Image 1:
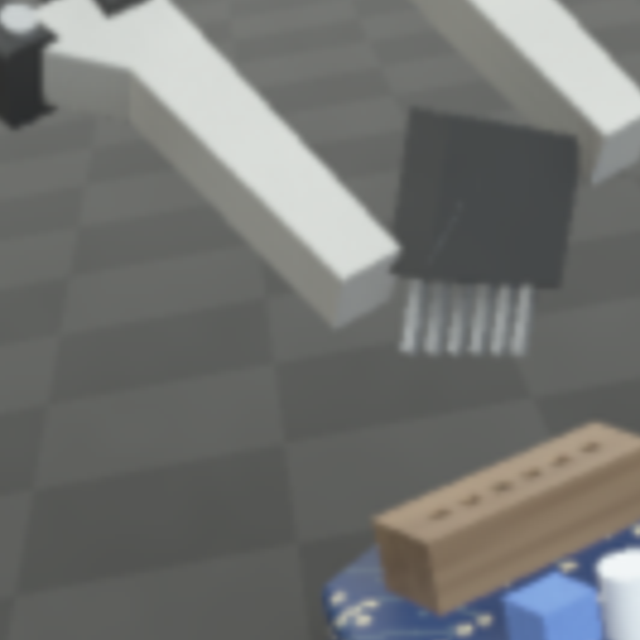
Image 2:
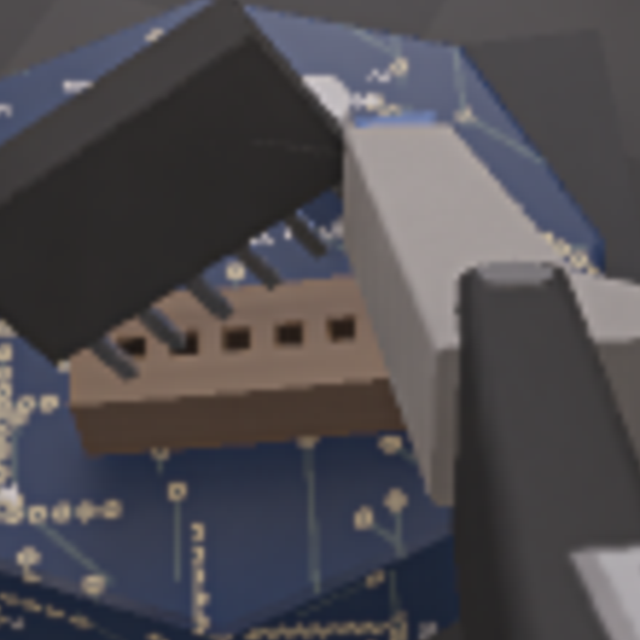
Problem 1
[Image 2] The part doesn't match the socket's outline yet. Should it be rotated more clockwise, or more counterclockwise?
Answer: It should be rotated more clockwise.
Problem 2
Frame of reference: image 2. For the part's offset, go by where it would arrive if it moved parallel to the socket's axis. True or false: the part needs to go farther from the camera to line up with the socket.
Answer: True
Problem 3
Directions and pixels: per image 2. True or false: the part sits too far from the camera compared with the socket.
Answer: False
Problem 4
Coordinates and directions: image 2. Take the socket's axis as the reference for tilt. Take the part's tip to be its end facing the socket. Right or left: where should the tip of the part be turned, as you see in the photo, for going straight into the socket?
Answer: left
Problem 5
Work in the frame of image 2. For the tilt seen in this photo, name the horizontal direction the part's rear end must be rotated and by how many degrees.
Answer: Right, 22°
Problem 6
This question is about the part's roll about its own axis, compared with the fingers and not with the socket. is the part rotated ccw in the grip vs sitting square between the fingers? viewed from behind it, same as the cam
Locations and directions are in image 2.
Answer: yes
